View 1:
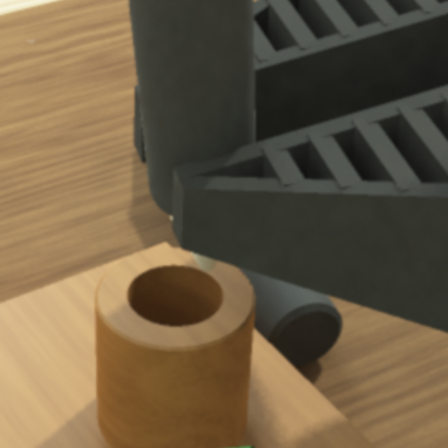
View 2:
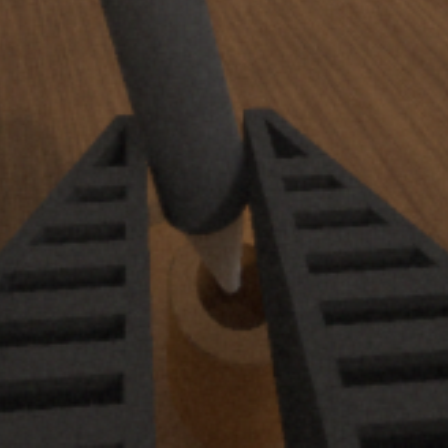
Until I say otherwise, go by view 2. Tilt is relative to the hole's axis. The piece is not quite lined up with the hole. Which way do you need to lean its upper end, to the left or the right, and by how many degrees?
To the right, 15°
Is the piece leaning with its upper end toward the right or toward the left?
Its upper end is leaning toward the left.
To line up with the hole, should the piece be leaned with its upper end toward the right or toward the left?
Its upper end should be leaned toward the right.
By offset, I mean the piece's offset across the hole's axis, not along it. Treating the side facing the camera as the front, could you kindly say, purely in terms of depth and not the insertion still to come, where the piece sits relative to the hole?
In front of it
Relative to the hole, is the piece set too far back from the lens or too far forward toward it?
Too far forward toward the lens, 4 mm.
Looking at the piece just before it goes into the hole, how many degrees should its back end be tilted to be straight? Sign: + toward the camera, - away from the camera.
+5°
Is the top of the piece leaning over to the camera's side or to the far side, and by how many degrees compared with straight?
To the far side, 5 degrees.
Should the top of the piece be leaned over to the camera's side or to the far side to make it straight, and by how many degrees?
To the camera's side, 5 degrees.
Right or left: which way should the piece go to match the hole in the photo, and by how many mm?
Right, 1 mm
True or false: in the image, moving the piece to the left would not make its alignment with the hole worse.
False
